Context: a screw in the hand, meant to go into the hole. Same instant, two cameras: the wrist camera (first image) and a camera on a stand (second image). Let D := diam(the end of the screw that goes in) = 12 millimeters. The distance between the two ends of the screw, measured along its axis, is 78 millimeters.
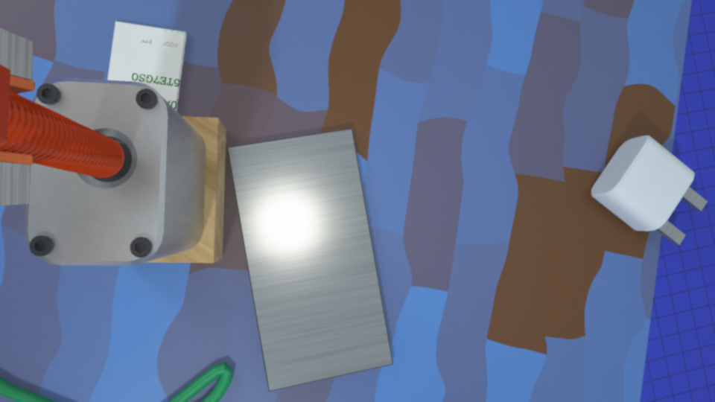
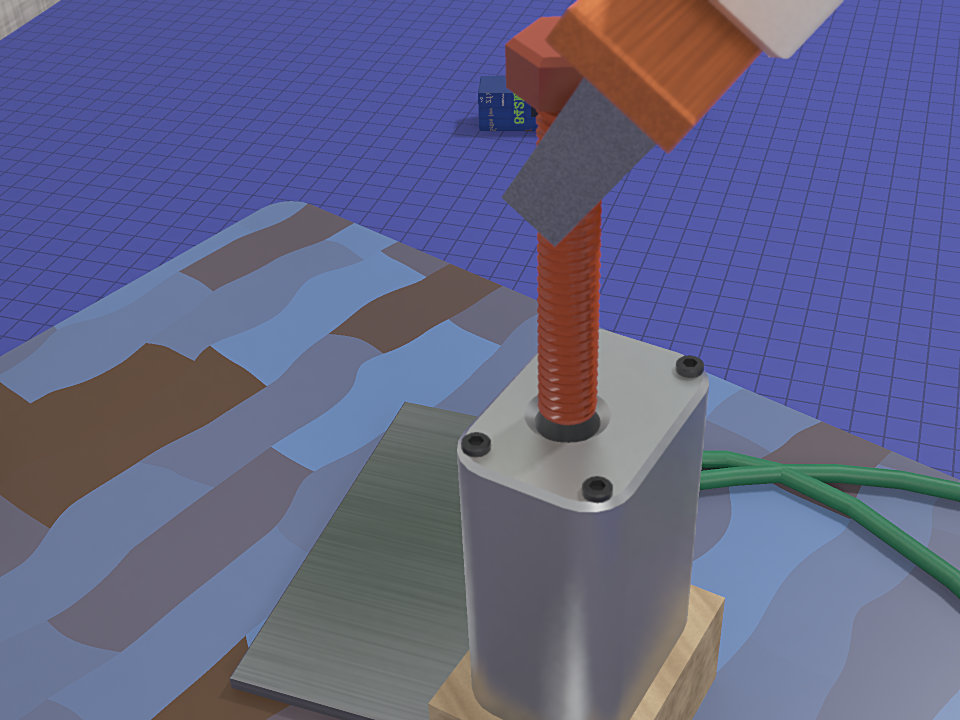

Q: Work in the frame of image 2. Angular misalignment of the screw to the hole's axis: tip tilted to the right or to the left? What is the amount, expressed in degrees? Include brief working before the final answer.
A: Tip at [567, 407]
50 mm back along its center line: [569, 188]
If it were straight, that would be at [568, 189]
The difference has a component of 0.7 px to the right
At about 5.68 px/mm, that's 0.7 / 5.68 = 0.1 mm
Its rear end leans asin(0.1 / 50) = 0° that way
Answer: 0°
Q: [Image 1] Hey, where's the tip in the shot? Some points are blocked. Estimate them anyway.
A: [103, 157]
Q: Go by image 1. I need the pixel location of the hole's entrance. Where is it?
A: [105, 158]
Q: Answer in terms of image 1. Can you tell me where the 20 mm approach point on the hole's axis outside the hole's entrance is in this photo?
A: [77, 148]
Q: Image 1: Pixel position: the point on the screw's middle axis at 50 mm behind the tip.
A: [10, 125]
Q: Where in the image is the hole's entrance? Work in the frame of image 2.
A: [567, 414]
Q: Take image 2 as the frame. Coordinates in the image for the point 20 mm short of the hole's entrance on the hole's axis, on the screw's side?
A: [568, 334]
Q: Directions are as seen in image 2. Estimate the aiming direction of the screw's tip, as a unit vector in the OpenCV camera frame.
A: [0.03, 0.80, 0.60]
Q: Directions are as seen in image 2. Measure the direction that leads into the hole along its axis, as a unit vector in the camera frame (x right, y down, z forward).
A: [0.04, 0.79, 0.61]
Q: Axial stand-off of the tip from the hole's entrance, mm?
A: 1.7 mm
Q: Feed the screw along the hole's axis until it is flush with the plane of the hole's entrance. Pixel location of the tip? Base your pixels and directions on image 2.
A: [567, 414]
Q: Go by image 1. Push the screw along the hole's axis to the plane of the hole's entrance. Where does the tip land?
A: [105, 158]
